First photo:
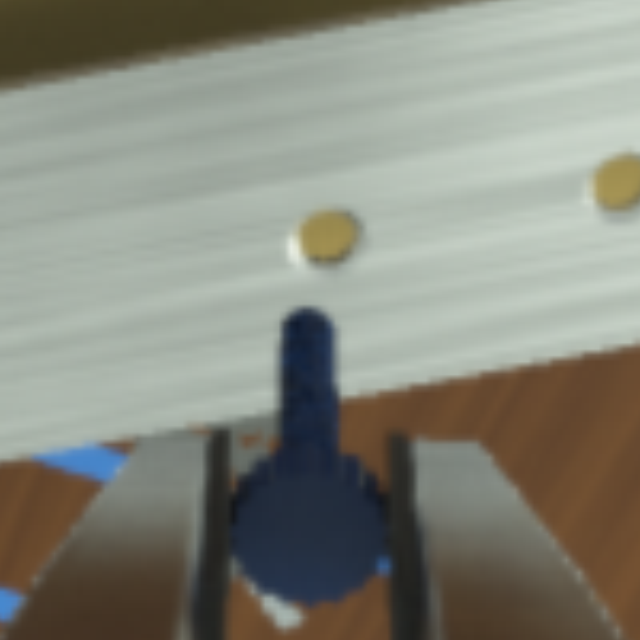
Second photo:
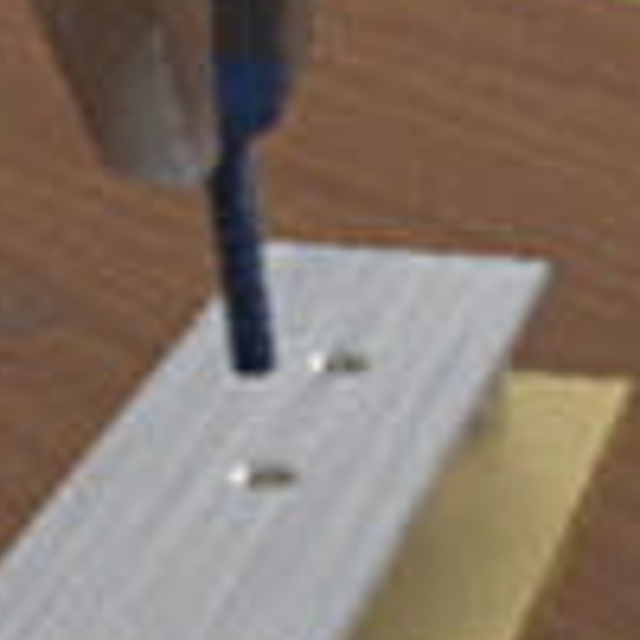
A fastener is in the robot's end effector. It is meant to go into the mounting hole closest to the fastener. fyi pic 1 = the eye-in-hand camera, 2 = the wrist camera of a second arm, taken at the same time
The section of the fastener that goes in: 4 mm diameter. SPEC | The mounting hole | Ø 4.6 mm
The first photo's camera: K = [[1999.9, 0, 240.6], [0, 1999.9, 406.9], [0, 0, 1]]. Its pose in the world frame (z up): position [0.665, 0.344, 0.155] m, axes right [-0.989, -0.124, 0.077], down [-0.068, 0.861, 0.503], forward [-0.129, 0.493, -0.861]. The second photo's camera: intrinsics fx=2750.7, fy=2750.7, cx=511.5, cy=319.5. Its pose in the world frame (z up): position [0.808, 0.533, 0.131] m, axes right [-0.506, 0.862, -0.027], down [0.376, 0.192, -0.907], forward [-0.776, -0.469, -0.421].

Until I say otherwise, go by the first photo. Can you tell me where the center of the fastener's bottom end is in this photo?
(307, 330)
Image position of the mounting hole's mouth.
(328, 243)
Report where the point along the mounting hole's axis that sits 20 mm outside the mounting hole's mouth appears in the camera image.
(362, 373)
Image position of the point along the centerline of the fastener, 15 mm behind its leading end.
(308, 441)
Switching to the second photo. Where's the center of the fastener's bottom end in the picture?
(254, 367)
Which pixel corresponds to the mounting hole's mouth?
(267, 474)
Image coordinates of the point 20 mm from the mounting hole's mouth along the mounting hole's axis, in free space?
(251, 260)
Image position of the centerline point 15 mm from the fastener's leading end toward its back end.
(233, 208)
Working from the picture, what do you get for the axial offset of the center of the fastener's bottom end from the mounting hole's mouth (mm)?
11.6
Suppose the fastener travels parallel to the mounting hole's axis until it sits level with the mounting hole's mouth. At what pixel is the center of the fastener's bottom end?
(263, 490)
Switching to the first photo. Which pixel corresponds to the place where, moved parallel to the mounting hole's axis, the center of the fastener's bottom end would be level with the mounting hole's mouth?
(291, 258)
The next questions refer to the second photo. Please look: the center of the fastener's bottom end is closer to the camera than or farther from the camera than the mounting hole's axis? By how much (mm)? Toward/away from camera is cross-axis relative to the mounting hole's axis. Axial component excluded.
2.9 mm closer
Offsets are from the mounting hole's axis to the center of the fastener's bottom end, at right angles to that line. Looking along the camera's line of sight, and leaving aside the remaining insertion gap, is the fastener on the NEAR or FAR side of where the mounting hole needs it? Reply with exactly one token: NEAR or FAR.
NEAR
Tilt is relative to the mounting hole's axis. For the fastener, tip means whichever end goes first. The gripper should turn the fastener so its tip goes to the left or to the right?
So the tip goes to the left.
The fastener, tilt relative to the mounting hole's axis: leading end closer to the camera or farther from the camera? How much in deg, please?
5° farther
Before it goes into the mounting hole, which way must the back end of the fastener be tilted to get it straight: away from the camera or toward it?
The back end must be tilted 5° away from the camera.
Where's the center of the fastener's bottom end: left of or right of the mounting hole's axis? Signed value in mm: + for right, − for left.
-0.4
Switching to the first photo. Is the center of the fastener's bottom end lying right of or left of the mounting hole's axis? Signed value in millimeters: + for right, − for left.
-2.9
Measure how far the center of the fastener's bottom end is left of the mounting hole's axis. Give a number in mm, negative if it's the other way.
+2.9
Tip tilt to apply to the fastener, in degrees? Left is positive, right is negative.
+6°
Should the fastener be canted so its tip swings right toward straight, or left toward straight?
Left
